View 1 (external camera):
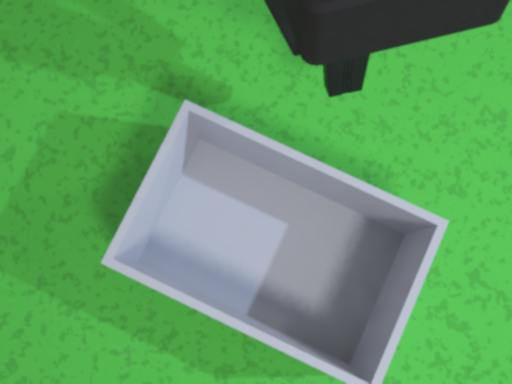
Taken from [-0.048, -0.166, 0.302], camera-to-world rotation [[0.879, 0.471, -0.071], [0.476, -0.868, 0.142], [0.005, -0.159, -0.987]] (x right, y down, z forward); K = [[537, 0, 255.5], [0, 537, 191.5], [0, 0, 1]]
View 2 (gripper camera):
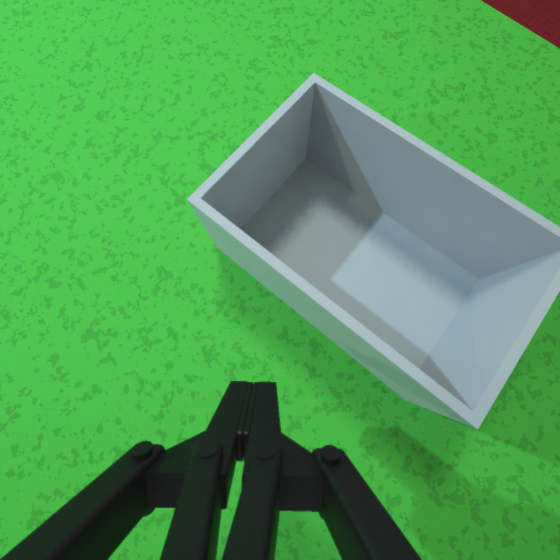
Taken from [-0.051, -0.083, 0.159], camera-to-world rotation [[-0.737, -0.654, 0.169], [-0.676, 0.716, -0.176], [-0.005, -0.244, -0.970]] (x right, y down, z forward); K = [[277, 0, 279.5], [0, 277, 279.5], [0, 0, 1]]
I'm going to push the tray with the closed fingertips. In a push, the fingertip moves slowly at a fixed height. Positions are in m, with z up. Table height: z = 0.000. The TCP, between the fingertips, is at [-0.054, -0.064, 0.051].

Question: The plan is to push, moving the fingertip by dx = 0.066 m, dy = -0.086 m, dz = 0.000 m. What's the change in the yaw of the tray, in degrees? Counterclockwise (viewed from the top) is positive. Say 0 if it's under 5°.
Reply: -34

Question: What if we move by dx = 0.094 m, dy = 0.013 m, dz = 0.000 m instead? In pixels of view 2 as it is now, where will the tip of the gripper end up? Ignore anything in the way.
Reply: [68, 253]

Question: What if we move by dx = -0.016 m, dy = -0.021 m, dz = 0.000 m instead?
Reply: [325, 380]
